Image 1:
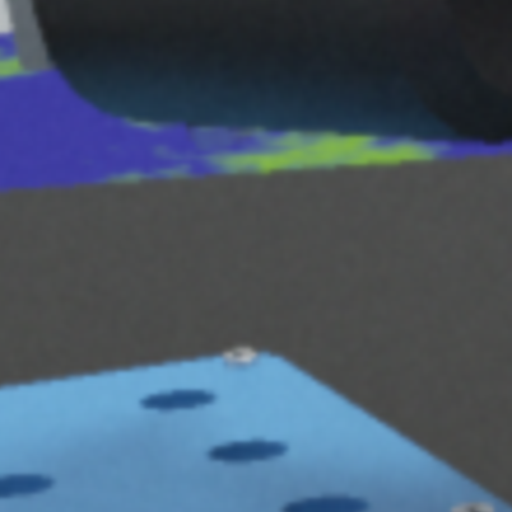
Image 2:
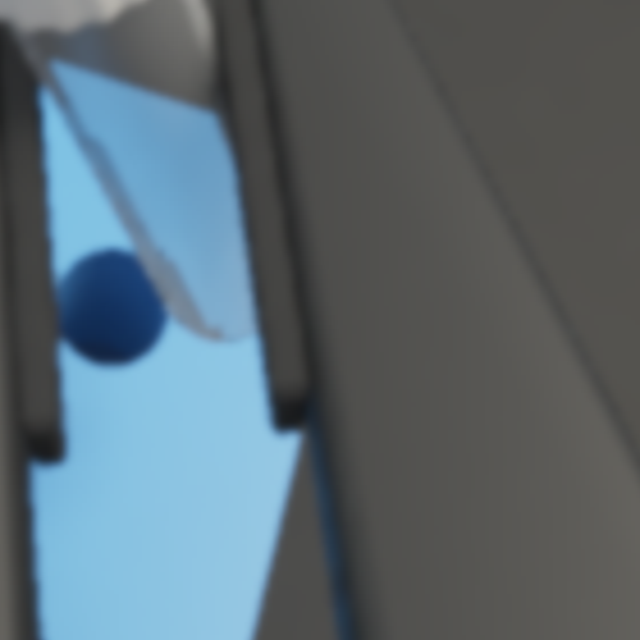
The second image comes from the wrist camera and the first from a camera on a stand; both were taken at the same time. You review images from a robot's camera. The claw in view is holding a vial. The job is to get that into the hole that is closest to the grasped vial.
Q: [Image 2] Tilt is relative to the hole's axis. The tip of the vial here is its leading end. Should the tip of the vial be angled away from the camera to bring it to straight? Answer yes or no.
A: no

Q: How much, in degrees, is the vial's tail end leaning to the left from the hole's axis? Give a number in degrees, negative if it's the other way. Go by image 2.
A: 13

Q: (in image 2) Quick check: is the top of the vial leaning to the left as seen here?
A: Yes.

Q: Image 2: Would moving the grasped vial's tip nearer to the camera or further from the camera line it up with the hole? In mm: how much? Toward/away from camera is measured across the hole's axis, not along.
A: Further, 5.6 mm

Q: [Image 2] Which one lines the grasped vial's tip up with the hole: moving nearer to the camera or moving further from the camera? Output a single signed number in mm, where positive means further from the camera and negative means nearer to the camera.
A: 5.6

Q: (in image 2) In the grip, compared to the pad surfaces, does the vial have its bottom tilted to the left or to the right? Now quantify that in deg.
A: Right, 7 degrees
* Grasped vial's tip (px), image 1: (226, 135)
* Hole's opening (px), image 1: (178, 400)
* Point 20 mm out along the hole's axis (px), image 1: (164, 245)
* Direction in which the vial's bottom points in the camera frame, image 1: [0.31, 0.91, 0.27]
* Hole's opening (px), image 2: (112, 306)
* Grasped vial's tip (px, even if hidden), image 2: (225, 278)
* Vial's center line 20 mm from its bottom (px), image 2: (182, 179)
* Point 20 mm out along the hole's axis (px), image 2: (130, 230)
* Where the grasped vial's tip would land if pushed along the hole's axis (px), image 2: (176, 402)
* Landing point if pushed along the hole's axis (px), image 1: (248, 401)

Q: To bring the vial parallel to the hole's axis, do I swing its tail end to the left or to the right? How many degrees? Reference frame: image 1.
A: Right, 12 degrees
